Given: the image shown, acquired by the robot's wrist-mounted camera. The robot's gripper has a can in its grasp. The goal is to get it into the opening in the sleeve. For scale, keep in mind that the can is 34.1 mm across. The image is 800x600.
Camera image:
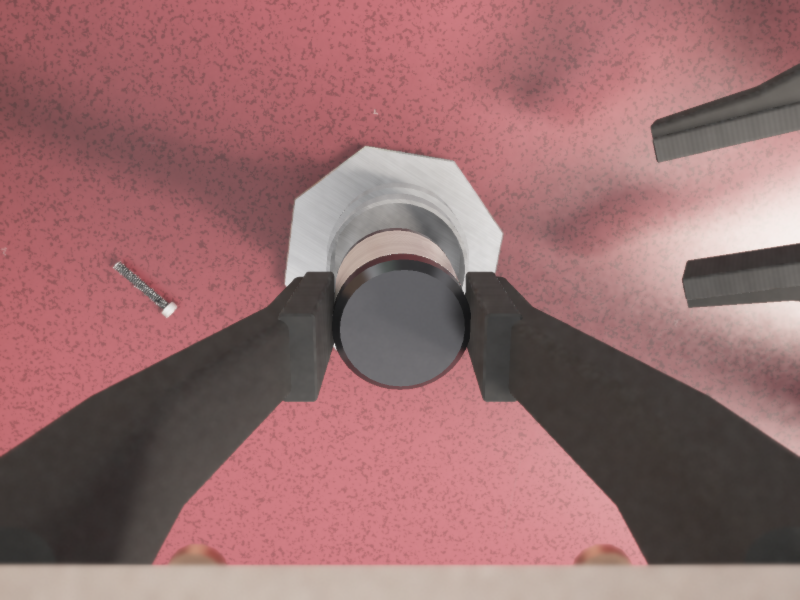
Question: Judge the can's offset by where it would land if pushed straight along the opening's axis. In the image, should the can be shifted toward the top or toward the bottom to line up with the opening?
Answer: Toward the bottom

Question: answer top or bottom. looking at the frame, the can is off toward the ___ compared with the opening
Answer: top

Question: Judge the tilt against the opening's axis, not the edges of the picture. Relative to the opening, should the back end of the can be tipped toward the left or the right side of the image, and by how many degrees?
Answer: Toward the left side, 3 degrees

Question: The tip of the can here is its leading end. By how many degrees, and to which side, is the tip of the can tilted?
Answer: 3° to the left

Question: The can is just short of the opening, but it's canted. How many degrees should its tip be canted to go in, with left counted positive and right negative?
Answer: -3°

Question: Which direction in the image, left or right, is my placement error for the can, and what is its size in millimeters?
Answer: Left, 0.7 mm

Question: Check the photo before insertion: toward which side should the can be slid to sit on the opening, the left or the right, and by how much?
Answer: The right, 0.7 mm

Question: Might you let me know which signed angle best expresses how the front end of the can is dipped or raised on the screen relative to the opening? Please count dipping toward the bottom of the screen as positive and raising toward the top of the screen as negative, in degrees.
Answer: -5°

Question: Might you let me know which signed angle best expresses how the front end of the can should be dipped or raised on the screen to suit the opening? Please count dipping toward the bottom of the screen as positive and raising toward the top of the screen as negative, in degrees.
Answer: +5°

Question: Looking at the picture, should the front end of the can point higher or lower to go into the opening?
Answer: lower
